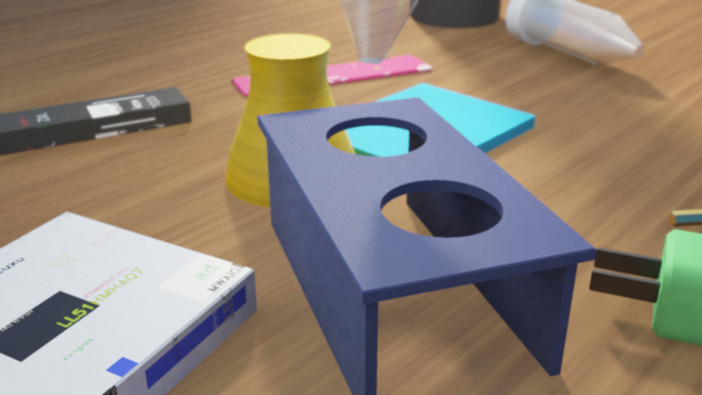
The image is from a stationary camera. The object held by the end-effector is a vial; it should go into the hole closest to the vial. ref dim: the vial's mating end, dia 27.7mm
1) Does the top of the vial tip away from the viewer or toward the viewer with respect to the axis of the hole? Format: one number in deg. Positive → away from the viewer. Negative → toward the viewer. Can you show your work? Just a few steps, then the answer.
If it were straight, the vial would be seen about 72° from end-on
It's seen about 76° from end-on
Its top leans 76 - 72 = 4° away from the viewer, so its tip points toward the viewer
So: 4

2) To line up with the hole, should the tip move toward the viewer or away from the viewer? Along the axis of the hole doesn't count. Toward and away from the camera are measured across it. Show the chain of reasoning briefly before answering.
Tip at [370, 61], hole at [376, 135]
Gap along the axis ≈ 25.4 mm
Pushed straight in, it lands at [369, 141]
Its miss has a component of 6.3 px toward the viewer
Scale that way ≈ 1.28 px/mm
Offset = 6.3 / 1.28 = 4.9 mm
So: away

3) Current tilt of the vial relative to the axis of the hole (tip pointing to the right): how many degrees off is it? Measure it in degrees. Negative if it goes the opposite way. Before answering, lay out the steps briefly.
Tip at [370, 61]
10 mm back along its center line: [374, 26]
If it were straight, that would be at [370, 26]
The difference has a component of 3.7 px to the right
At about 3.52 px/mm, that's 3.7 / 3.52 = 1.1 mm
Its top leans asin(1.1 / 10) = 6° that way, so its tip points to the left
So: -6
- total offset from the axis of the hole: 5.3 mm
